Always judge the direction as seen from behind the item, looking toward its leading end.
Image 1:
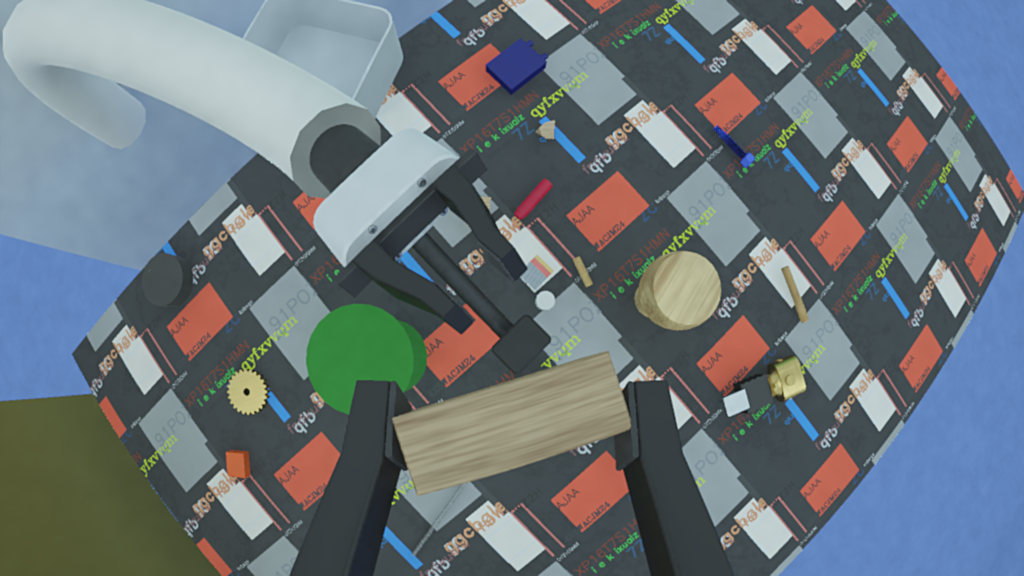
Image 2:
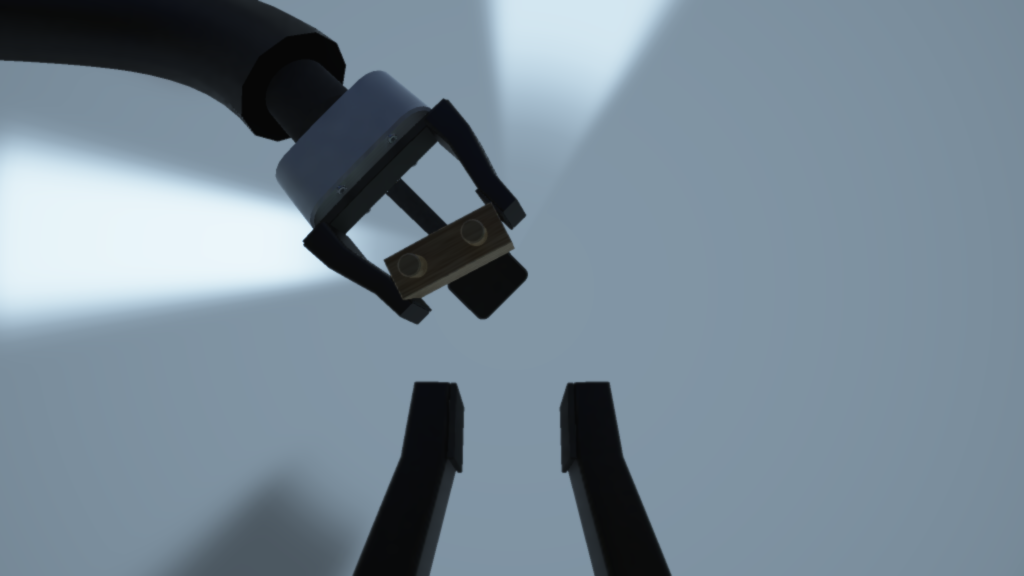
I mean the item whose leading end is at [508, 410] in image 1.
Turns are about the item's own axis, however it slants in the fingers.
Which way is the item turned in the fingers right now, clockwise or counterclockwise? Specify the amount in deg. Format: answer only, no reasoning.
Counterclockwise, 17.5°
